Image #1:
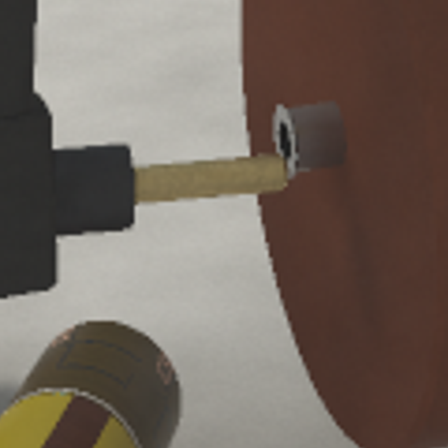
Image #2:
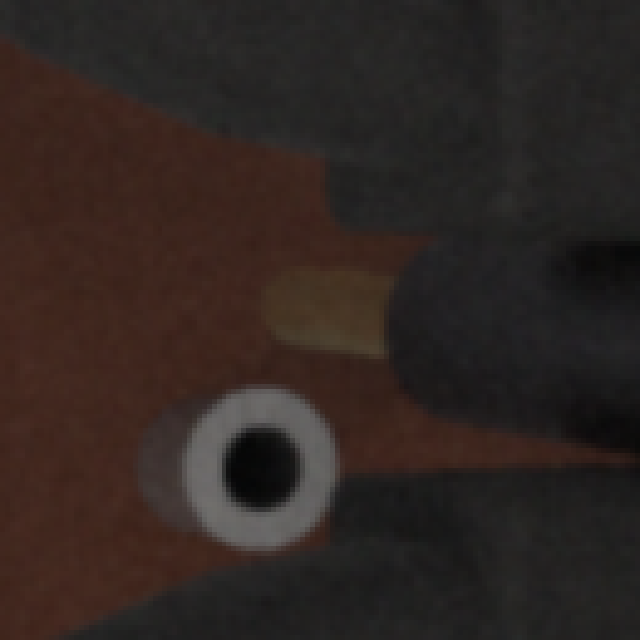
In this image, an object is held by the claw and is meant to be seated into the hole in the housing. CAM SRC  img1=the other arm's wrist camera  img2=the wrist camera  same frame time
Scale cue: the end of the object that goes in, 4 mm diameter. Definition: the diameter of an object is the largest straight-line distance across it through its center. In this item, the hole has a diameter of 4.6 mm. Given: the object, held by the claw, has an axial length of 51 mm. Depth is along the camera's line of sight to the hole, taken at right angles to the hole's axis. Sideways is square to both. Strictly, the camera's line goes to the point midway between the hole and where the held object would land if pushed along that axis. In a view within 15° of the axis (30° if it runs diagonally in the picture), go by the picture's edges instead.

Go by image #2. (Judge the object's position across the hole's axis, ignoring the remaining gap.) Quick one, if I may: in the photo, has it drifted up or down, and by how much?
Up, 9 mm
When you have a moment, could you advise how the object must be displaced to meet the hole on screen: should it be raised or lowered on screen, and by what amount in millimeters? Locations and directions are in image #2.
Lowered, 9 mm
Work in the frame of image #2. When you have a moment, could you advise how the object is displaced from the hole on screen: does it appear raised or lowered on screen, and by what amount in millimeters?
Raised, 9 mm
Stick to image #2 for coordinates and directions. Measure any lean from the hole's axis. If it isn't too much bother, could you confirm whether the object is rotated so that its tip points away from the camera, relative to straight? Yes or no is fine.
Yes
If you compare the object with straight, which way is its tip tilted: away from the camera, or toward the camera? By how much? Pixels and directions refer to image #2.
Away from the camera, 2.2 degrees
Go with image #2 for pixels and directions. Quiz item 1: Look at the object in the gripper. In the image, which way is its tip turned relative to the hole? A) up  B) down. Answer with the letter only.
A
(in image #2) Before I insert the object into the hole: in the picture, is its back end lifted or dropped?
Dropped
